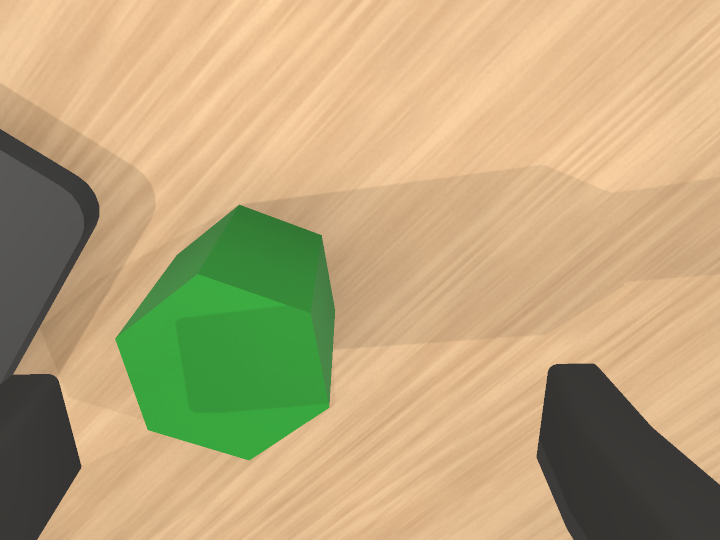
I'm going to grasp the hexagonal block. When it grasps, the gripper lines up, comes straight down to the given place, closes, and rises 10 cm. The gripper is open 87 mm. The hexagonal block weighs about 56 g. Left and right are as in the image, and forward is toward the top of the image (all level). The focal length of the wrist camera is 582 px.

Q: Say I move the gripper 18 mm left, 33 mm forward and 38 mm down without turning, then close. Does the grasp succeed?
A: No

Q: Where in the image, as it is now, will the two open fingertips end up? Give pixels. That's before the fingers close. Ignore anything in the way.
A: (34, 195) and (427, 187)

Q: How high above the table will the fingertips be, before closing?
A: 22 mm
